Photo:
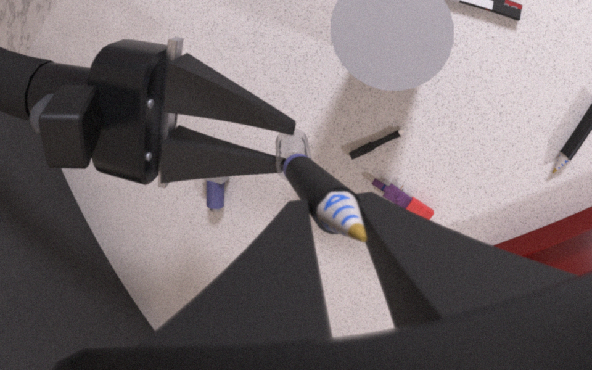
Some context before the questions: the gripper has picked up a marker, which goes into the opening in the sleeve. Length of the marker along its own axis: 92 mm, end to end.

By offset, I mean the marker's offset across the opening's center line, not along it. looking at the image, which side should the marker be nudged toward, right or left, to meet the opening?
left
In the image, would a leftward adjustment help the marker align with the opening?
Yes
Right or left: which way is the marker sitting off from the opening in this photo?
right
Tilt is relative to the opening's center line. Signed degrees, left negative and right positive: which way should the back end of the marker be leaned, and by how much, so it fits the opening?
-9°
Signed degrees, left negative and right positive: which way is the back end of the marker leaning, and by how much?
+9°
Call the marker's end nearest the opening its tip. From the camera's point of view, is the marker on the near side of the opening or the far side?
The near side.
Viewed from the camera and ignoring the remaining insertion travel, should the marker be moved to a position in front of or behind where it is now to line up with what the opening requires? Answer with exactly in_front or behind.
behind
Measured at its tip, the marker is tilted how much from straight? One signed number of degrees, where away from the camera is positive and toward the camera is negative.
+21°
